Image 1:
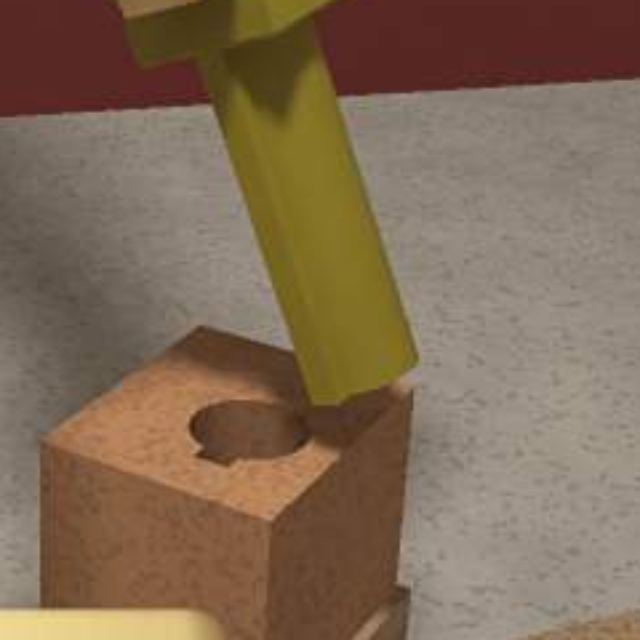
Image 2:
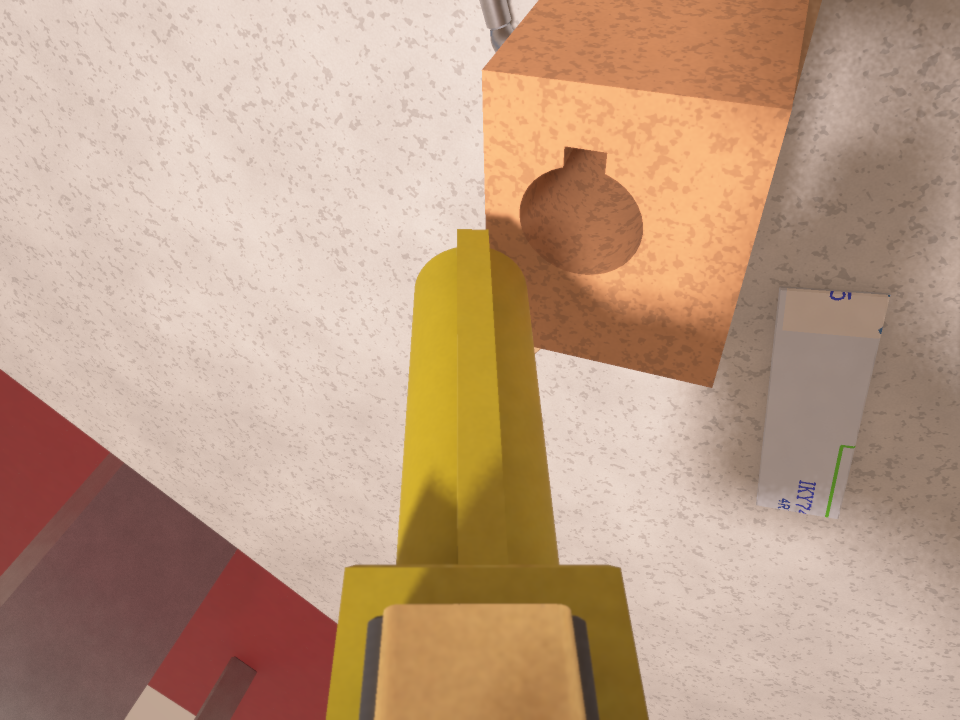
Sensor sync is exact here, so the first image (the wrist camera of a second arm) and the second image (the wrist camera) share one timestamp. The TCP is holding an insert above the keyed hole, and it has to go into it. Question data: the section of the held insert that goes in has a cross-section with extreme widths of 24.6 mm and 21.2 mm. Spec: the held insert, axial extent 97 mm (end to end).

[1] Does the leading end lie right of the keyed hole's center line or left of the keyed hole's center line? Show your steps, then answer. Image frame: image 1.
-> Leading end at (362, 371), keyed hole at (249, 429)
Gap along the axis ≈ 12.5 mm
Pushed straight in, it lands at (357, 430)
Its miss has a component of 108.2 px right
Scale that way ≈ 5.4 px/mm
Offset = 108.2 / 5.4 = 20.0 mm
Answer: Right

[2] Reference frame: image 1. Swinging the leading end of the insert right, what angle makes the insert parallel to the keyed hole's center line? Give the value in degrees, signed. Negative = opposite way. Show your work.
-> Leading end at (362, 371)
50 mm back along its center line: (280, 120)
If it were straight, that would be at (382, 116)
The difference has a component of 101.7 px left
At about 5.78 px/mm, that's 101.7 / 5.78 = 17.6 mm
Its back end leans asin(17.6 / 50) = 21° that way, so its leading end points right
Answer: -21

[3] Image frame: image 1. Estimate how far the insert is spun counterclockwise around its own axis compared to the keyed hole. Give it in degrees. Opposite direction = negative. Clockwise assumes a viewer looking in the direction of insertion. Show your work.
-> Across its leading end, its midline runs from (314, 374) to (412, 368)
Matched to the keyed hole, that would run from (313, 376) to (413, 367)
So it's rolled about 3° clockwise
Answer: -3

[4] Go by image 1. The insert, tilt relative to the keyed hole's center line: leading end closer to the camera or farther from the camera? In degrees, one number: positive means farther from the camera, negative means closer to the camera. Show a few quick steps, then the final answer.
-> If it were straight, the insert would be seen about 63° from end-on
It's seen about 70° from end-on
Its back end leans 70 - 63 = 7° farther from the camera, so its leading end points closer to the camera
Answer: -7
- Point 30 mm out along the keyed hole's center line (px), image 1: (256, 285)
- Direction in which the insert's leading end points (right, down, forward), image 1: [0.34, 0.92, 0.20]
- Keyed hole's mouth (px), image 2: (579, 223)
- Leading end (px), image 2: (470, 293)
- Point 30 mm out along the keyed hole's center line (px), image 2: (530, 329)
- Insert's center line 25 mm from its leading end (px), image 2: (472, 385)
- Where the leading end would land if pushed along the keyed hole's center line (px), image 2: (492, 254)

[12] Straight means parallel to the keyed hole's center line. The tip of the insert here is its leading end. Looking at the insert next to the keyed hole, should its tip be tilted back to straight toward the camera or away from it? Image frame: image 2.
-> Its tip should be tilted back toward the camera.

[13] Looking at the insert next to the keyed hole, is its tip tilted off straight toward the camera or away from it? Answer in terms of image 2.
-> Its tip is tilted off away from the camera.
